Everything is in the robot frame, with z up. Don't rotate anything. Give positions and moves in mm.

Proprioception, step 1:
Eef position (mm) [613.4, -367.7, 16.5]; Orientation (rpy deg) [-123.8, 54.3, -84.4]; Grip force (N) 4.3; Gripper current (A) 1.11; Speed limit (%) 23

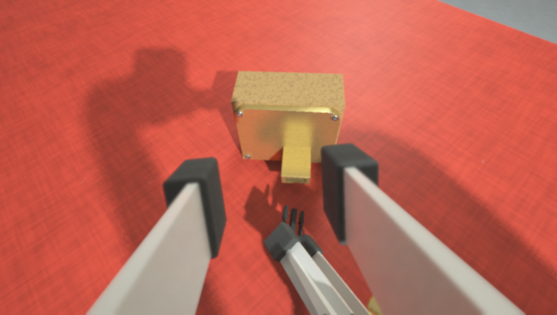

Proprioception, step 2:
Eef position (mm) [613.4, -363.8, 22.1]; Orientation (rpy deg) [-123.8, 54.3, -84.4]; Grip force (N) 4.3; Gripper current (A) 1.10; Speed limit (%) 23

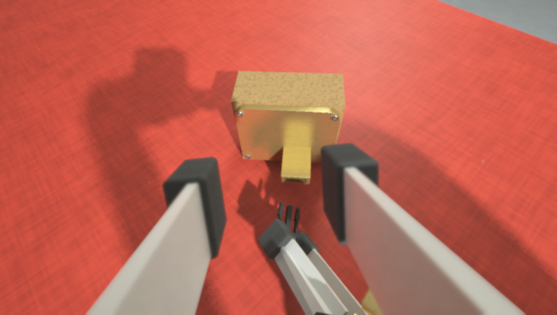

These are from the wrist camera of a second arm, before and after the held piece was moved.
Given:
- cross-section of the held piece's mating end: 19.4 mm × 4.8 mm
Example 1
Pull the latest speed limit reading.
23%
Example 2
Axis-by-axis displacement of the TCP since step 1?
[0.0, 3.9, 5.6]
